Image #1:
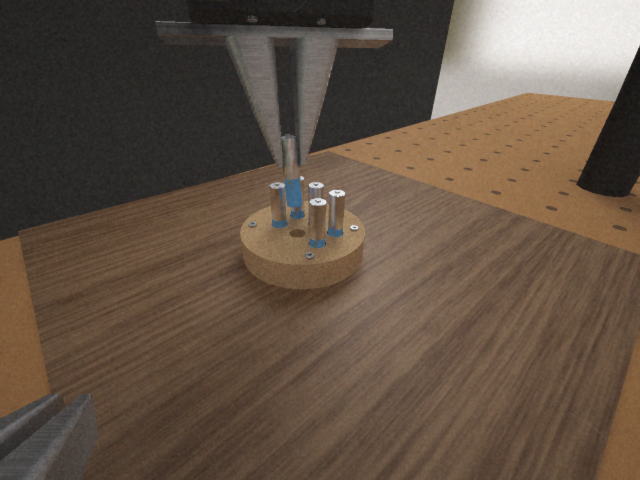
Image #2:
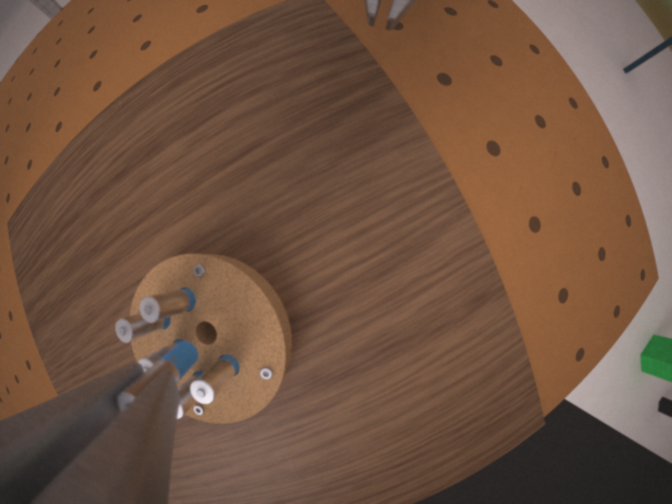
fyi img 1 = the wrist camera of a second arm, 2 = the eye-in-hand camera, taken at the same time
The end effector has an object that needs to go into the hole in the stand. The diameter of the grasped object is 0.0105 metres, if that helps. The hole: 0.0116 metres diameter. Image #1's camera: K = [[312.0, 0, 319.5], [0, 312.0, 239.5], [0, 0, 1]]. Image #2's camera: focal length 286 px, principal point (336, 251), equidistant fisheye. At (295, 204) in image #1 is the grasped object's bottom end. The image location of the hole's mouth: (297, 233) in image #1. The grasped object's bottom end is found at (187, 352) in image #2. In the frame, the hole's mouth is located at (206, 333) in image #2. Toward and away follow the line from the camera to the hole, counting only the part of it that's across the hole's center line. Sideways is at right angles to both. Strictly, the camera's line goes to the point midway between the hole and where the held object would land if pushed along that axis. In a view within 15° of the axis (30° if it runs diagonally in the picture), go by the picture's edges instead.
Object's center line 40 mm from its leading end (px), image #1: (288, 143)
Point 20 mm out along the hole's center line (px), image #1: (296, 207)
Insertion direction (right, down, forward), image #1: [-0.02, 0.84, 0.54]
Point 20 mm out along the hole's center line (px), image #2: (186, 344)
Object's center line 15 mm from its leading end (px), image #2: (171, 367)
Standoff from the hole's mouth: 20.6 mm
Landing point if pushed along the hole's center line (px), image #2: (207, 339)
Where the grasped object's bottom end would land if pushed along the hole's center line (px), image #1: (295, 231)
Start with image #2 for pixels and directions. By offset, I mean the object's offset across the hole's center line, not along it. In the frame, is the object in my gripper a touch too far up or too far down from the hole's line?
down
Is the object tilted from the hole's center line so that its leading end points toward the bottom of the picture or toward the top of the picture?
Up
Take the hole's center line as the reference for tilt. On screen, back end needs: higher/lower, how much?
Higher, 6°
